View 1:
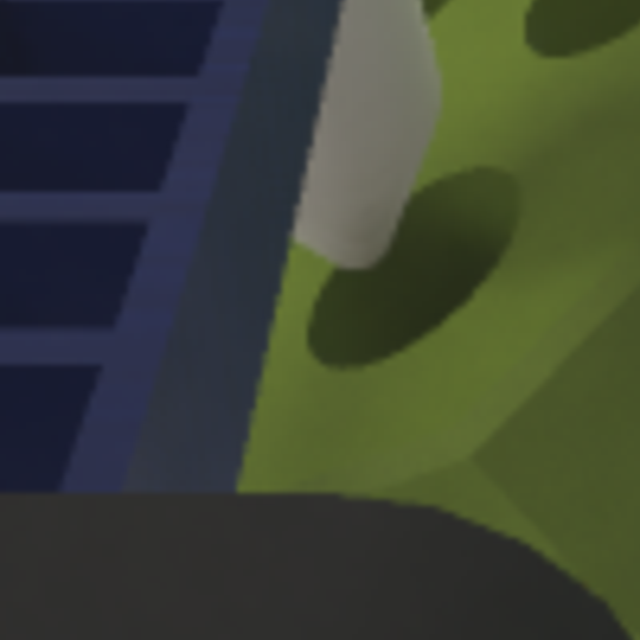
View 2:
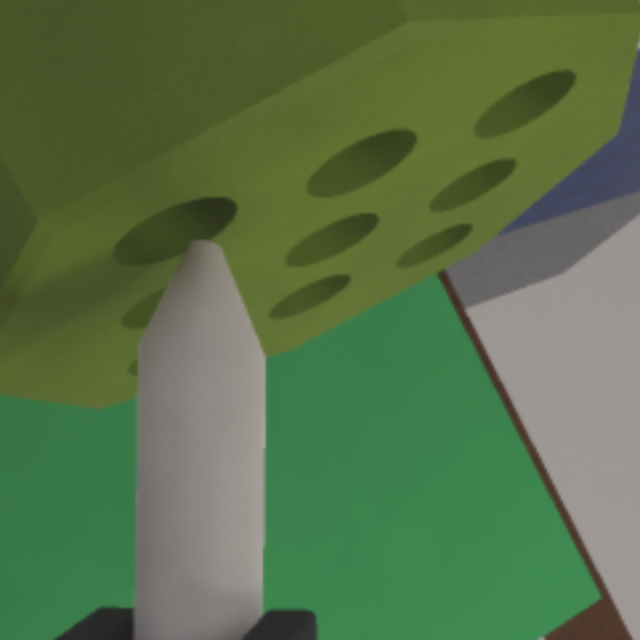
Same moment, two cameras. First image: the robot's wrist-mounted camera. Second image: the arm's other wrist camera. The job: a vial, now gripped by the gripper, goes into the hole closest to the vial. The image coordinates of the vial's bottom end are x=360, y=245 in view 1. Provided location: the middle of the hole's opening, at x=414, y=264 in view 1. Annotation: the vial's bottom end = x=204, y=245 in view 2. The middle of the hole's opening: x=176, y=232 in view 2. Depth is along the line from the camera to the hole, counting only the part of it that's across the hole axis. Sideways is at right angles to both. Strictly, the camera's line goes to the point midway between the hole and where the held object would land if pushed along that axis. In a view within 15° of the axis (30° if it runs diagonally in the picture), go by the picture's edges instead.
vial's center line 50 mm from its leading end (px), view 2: x=200, y=545
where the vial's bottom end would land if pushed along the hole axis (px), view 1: x=386, y=274
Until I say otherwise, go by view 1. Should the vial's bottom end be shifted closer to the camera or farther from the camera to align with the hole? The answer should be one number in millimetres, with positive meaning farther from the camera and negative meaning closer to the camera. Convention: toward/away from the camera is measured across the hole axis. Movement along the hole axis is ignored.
-2.2
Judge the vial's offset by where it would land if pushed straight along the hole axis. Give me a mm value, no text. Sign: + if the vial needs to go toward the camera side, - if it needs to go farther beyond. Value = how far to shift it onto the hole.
2.2
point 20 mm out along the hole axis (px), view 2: x=237, y=343
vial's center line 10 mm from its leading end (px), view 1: x=337, y=174
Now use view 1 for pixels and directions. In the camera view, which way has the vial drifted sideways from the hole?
To the left
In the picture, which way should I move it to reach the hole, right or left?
right
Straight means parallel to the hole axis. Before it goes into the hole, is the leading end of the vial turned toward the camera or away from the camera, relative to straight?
away
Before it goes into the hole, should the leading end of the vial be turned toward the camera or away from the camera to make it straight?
toward
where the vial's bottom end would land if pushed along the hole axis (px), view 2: x=192, y=224
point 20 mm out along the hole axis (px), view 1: x=274, y=109
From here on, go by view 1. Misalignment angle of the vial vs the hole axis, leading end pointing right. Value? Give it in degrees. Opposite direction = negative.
-15
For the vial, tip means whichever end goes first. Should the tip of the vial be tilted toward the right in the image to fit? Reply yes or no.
yes
